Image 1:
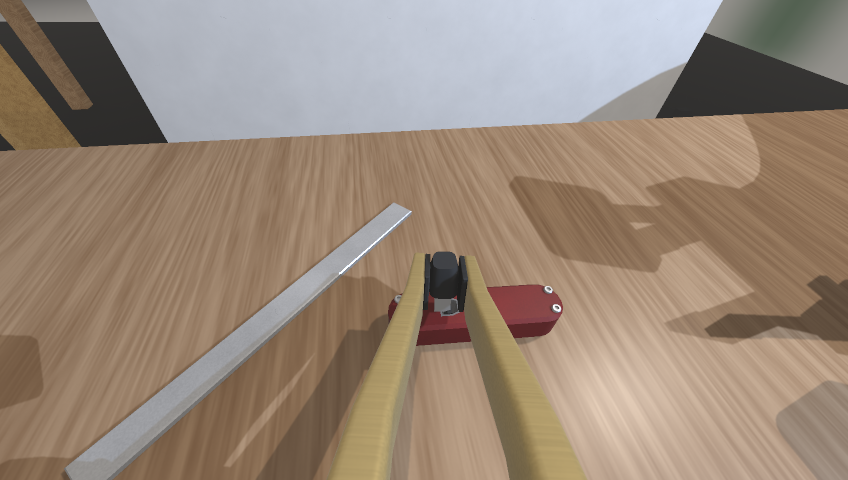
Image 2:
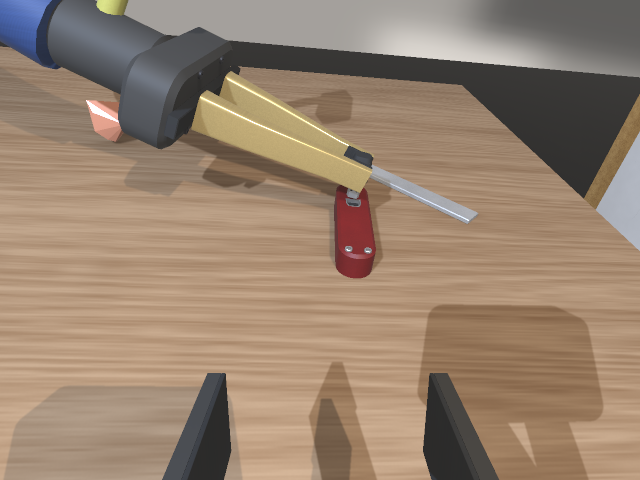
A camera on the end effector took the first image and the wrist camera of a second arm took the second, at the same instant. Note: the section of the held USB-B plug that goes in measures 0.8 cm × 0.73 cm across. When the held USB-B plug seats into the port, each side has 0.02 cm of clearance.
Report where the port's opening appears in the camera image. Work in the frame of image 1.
[449, 306]
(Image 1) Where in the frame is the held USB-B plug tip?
[442, 304]
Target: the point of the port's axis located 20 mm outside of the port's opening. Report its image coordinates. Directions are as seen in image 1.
[453, 280]
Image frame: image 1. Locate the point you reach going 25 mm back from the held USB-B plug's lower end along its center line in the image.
[444, 267]
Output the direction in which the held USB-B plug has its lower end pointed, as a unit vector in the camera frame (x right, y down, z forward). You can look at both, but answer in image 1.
[0.00, 0.76, 0.65]
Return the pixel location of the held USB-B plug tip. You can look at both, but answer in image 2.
[352, 195]
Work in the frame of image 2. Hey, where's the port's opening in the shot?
[353, 202]
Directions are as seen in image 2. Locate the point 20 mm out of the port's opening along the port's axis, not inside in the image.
[358, 175]
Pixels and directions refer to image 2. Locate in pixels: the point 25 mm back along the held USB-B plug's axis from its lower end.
[362, 160]
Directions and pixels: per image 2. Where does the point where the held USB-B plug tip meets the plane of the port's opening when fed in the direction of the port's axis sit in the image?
[351, 199]
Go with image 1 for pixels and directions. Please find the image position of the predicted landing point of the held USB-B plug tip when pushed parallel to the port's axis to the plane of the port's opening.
[441, 308]
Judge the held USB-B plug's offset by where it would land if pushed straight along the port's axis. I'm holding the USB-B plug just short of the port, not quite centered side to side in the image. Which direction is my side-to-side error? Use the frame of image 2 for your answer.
Leftward.
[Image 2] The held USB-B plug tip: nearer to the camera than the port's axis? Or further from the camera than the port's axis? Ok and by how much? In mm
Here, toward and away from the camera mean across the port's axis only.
further, 3.6 mm
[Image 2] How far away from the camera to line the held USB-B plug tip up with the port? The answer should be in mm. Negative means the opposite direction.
-3.6
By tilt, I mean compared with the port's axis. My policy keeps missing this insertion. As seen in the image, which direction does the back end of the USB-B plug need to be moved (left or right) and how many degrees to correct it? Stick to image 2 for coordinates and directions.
Left, 5 degrees
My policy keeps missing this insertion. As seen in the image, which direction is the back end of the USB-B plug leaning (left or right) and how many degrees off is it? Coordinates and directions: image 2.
Right, 5 degrees
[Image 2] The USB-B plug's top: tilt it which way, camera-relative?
Toward the camera.
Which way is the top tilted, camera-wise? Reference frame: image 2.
Away from the camera.
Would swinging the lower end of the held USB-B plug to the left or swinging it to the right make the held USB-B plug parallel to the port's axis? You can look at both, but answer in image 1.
left
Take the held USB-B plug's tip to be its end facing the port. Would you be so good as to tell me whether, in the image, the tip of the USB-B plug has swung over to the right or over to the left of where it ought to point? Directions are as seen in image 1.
It has swung 4° over to the right.
